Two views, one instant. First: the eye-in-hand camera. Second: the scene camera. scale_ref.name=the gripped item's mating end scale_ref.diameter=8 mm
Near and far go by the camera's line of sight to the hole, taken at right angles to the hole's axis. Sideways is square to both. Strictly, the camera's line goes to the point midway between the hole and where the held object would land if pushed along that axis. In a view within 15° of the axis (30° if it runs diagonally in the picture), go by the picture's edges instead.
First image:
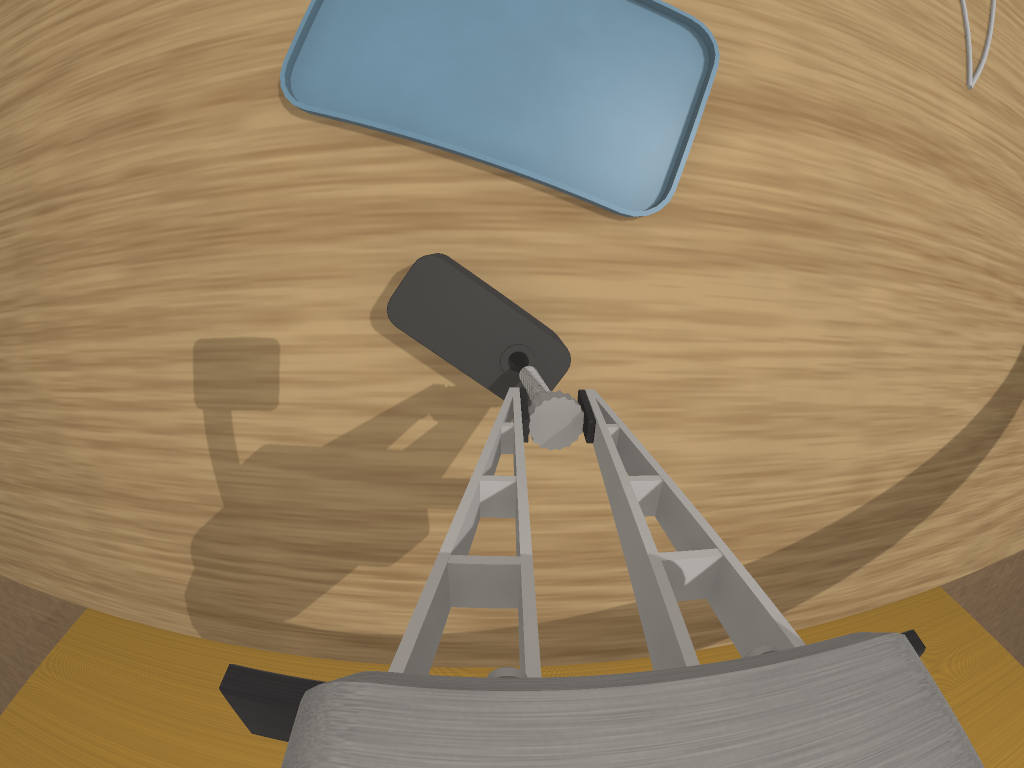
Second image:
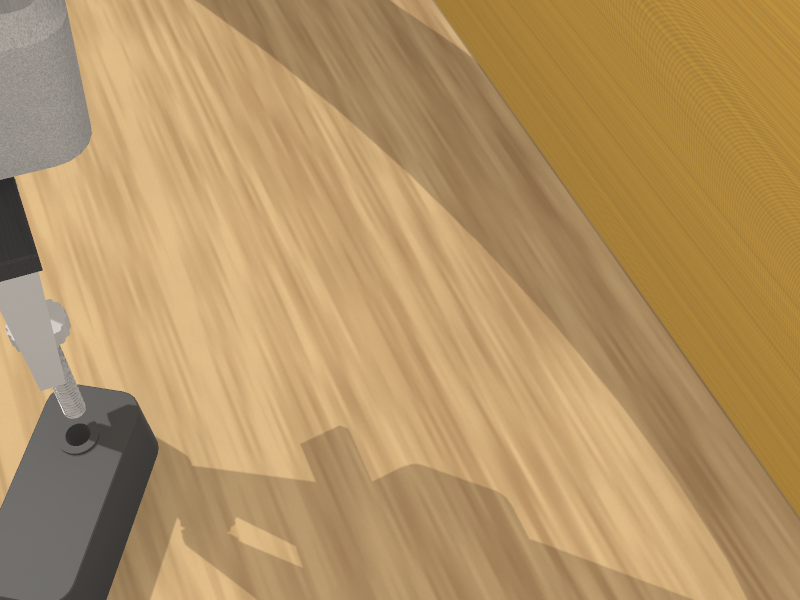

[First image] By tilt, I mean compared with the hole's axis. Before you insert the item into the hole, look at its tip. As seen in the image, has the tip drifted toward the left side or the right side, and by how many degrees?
The left side, 6 degrees
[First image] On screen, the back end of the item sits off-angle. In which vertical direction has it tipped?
Down
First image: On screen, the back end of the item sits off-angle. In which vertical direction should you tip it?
Up
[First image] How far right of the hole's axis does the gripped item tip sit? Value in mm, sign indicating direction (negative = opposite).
3
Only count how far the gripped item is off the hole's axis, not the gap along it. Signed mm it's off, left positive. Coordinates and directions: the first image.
-3 mm
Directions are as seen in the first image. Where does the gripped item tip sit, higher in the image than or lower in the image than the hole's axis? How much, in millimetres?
3 mm lower
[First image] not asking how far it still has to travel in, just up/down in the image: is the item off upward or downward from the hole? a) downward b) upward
a
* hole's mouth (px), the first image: [518, 361]
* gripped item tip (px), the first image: [528, 374]
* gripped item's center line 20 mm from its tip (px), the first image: [538, 391]
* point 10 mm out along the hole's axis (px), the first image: [519, 367]
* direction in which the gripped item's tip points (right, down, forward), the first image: [-0.16, -0.35, 0.93]
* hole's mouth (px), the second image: [78, 434]
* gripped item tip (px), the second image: [75, 410]
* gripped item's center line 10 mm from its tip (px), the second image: [67, 393]
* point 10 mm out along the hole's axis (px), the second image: [69, 421]
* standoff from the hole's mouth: 10 mm
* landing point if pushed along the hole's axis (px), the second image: [83, 423]
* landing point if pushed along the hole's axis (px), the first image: [526, 368]
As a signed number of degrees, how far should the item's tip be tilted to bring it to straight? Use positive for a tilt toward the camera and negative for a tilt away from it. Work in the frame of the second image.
-5°
